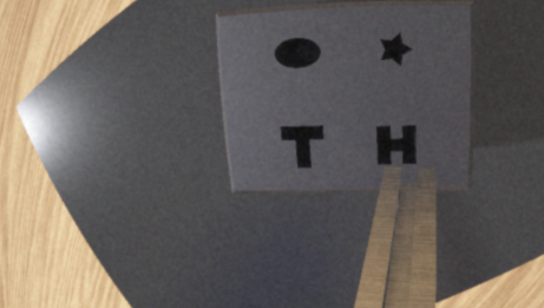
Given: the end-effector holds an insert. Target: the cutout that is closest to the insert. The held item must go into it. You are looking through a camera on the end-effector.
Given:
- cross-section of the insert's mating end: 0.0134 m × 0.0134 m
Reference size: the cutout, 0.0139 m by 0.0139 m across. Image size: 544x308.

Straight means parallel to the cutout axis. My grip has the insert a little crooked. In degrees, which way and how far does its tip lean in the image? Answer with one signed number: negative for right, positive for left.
-7.2°
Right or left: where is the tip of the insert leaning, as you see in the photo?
right
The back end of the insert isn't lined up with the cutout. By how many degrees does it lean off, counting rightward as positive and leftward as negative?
-7.2°
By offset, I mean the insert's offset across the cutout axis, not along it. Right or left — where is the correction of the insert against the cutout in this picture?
Left
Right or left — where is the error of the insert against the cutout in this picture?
Right
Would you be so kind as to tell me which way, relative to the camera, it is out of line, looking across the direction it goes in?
Away from the camera
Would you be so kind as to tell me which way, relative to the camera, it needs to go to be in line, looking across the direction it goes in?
Toward the camera
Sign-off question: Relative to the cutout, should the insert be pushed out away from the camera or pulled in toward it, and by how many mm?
In toward the camera, 3.7 mm
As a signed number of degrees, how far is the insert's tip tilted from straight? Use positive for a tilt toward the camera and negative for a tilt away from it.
+9.4°
